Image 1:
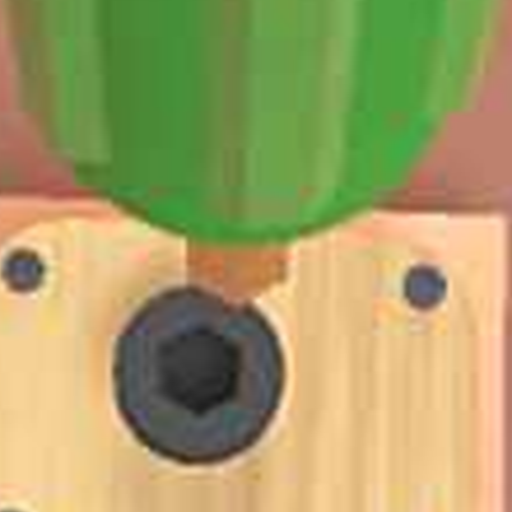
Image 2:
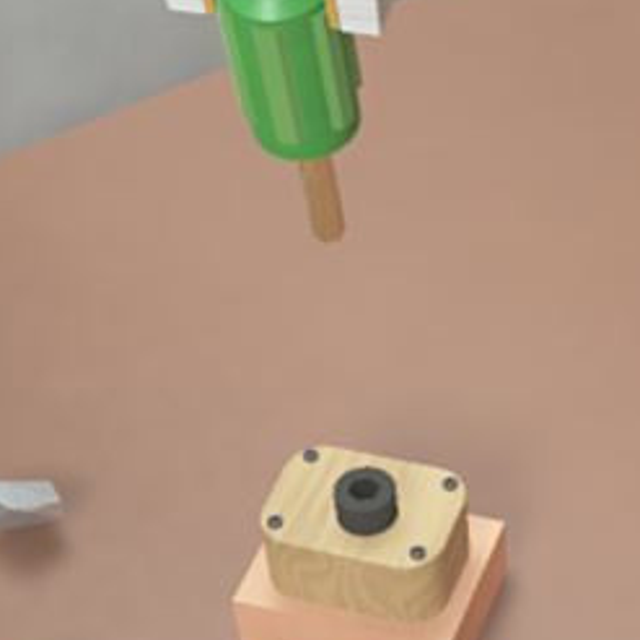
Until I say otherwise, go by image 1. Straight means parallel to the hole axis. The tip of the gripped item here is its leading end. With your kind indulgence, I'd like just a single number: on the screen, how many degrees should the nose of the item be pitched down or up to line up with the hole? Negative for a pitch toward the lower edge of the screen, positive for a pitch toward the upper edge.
+11°
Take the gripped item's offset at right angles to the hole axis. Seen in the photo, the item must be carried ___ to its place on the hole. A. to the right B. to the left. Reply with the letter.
B
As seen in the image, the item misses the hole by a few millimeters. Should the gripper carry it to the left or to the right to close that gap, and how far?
To the left, 0.8 mm
